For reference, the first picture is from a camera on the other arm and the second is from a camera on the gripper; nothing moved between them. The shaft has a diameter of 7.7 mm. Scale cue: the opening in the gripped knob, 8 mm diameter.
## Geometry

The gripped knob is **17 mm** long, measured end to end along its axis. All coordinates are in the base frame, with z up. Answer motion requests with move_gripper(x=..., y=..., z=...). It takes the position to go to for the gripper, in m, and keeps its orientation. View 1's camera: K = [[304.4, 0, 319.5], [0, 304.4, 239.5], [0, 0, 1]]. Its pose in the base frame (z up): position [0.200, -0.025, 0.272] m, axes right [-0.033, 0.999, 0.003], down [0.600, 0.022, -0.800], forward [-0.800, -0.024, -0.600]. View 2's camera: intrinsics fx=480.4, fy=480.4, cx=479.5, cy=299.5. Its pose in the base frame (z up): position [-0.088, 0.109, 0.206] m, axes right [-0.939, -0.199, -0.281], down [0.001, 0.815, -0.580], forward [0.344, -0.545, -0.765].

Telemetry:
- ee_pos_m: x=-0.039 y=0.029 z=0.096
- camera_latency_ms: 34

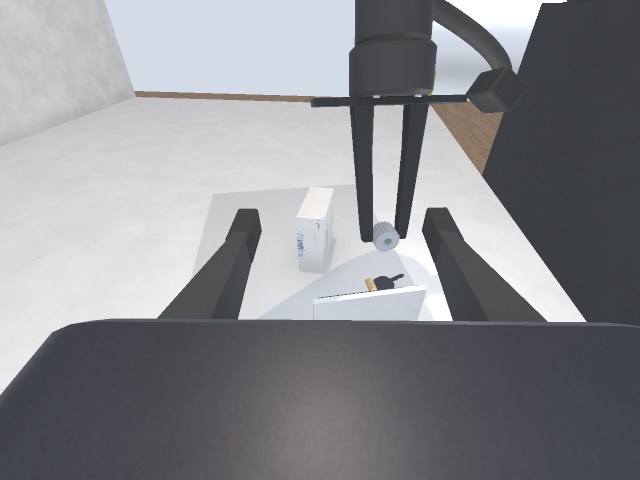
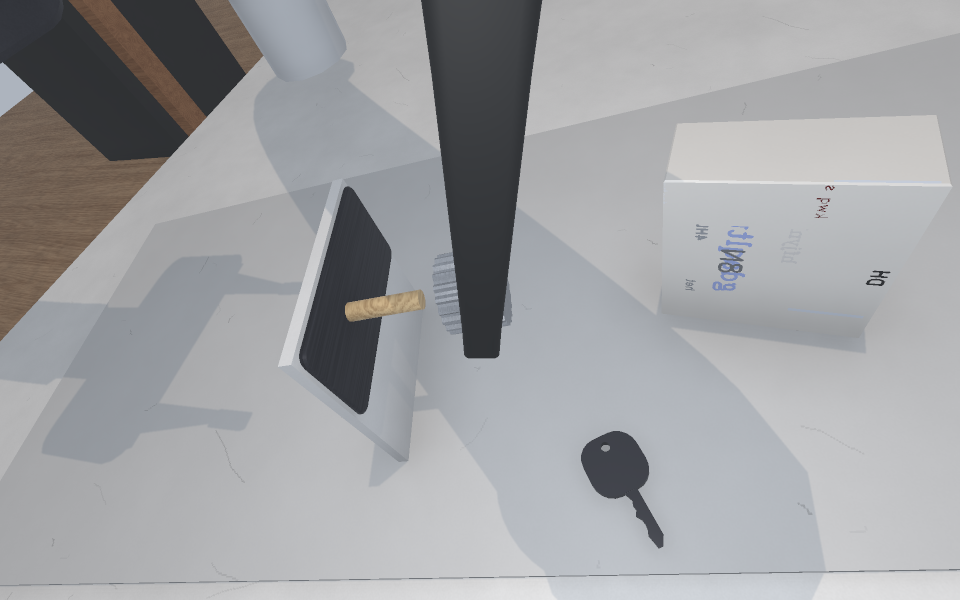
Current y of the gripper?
0.029 m
